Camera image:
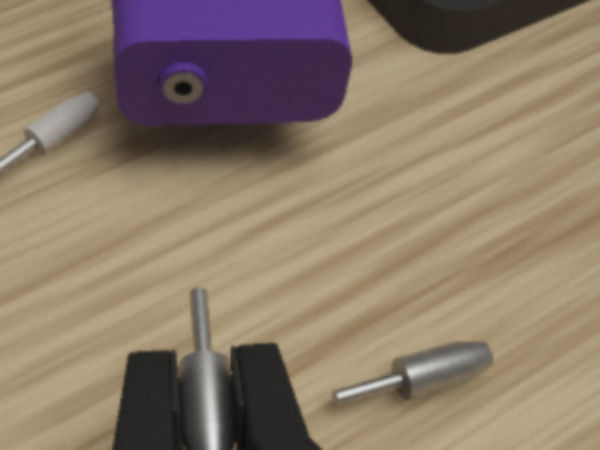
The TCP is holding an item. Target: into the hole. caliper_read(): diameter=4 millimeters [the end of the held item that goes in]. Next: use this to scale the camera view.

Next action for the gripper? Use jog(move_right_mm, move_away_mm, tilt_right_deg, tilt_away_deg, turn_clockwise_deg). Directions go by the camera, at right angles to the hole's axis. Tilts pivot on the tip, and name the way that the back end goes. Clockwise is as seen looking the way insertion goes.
jog(0.0, -0.5, 0, 0, 0)
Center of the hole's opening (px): (183, 88)
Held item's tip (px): (198, 290)
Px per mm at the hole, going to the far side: 3.1
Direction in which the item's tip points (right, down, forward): [-0.09, -0.89, 0.45]
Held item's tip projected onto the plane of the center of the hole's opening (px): (183, 89)
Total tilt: 0°
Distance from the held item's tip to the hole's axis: 0 mm
